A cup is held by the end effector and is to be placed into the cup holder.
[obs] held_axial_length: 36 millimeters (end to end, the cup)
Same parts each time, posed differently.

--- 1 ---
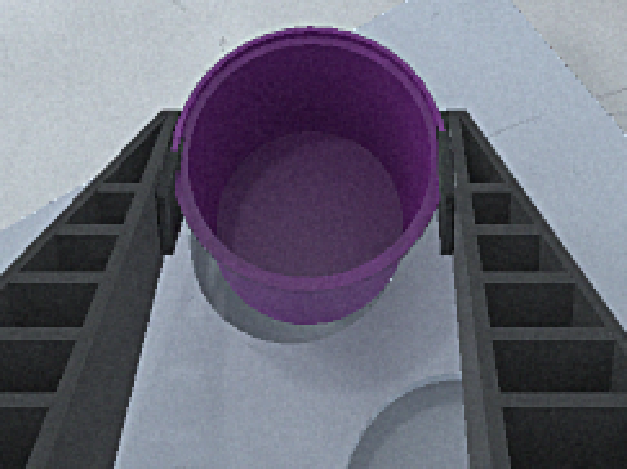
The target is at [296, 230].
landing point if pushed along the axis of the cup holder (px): [311, 230]
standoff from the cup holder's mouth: 5 mm

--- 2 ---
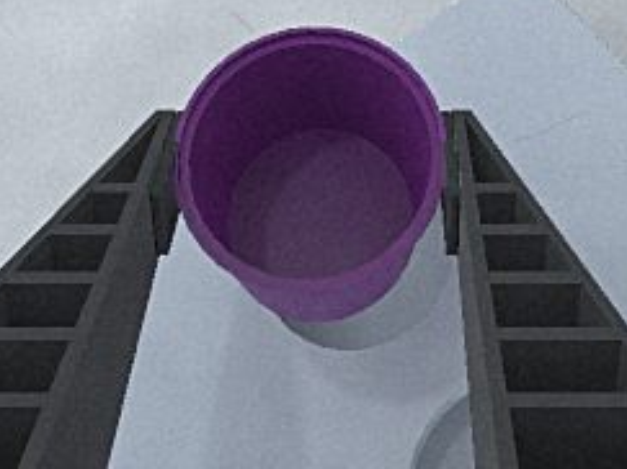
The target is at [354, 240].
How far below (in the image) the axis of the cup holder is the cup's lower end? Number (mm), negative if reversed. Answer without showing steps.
0
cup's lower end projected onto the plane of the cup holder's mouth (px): [335, 241]
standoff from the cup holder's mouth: 14 mm

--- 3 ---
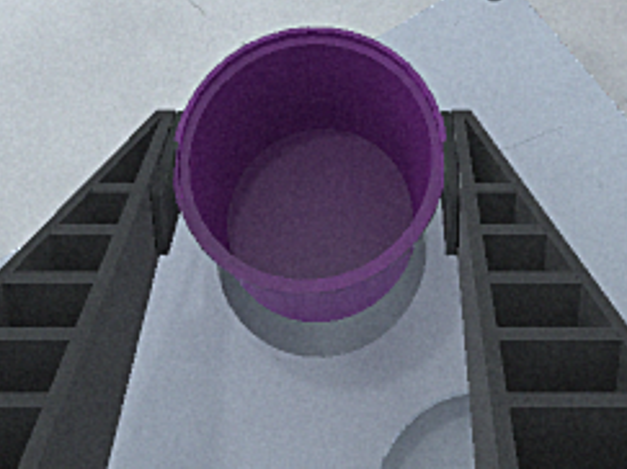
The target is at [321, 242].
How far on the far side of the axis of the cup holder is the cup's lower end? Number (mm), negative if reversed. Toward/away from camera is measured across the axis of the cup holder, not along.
3
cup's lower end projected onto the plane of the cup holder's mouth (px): [322, 229]
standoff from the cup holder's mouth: 7 mm

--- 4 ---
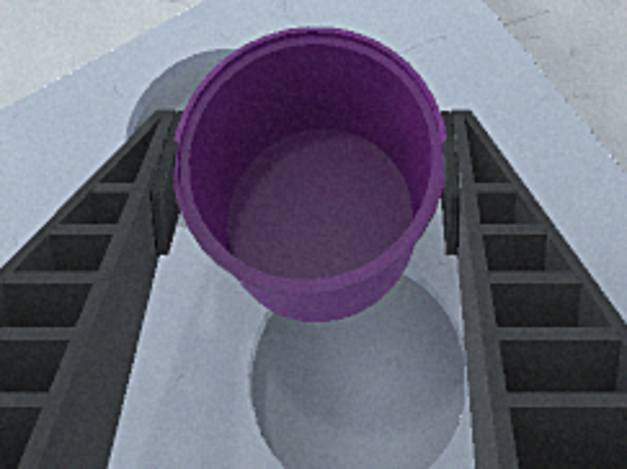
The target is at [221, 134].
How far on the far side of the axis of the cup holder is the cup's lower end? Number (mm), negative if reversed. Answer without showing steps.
-29
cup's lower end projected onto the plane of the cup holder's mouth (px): [323, 239]
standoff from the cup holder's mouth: 13 mm

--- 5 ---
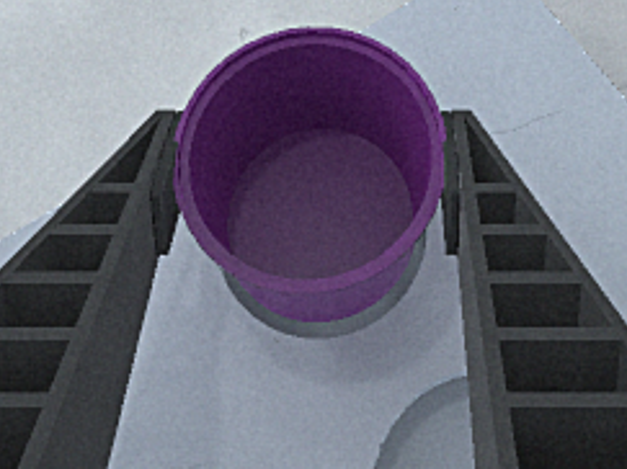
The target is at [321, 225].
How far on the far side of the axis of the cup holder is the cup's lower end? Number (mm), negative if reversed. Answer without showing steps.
0
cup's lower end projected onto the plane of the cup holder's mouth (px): [321, 225]
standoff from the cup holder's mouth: 4 mm

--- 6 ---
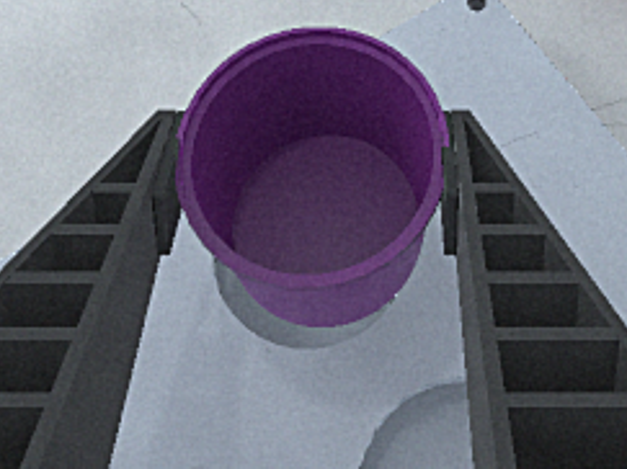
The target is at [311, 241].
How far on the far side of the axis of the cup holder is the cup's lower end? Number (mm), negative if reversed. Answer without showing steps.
-3
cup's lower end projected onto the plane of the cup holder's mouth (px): [329, 252]
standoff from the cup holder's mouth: 18 mm
